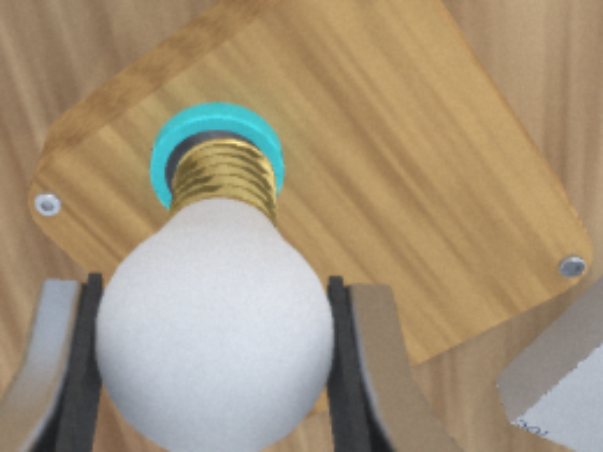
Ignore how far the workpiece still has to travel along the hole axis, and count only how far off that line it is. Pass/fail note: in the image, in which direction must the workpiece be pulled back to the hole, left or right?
Left

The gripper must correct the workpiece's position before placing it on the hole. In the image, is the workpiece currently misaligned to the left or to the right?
To the right

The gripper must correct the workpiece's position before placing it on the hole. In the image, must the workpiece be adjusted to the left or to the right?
To the left

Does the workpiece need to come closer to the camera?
No.

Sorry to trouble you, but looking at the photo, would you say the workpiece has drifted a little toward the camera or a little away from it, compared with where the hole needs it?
toward

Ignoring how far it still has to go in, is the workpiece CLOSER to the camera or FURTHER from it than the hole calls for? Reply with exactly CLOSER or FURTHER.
CLOSER

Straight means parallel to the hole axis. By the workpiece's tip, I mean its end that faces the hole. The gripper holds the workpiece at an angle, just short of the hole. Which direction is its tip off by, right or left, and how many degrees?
Right, 1.8 degrees

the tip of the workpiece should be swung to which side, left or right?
left

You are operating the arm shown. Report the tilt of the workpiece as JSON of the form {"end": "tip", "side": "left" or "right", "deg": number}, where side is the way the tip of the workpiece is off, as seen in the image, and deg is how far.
{"end": "tip", "side": "right", "deg": 1.8}
